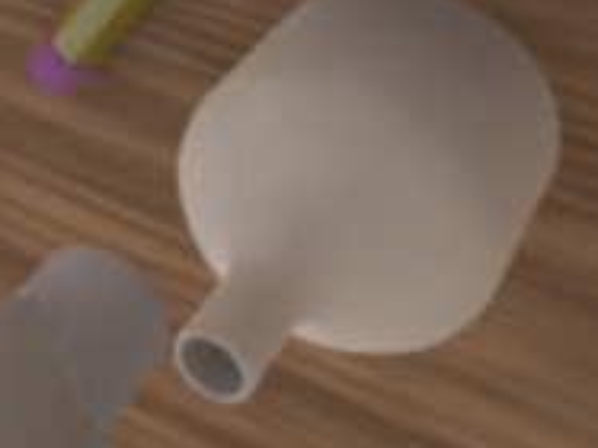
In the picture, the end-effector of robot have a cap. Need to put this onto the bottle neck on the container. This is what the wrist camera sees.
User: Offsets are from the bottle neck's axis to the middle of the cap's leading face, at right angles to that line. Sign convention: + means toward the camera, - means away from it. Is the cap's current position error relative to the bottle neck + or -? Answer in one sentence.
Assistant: The error is +.
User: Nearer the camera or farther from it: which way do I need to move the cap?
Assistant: Farther from it.
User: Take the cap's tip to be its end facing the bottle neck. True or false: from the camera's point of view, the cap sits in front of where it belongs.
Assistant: True
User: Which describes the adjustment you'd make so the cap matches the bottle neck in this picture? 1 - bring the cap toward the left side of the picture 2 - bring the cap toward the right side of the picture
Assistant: 2
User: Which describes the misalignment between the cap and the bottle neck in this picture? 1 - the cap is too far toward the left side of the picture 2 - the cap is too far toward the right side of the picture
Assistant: 1
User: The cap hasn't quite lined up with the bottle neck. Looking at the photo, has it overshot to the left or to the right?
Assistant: It has overshot to the left.
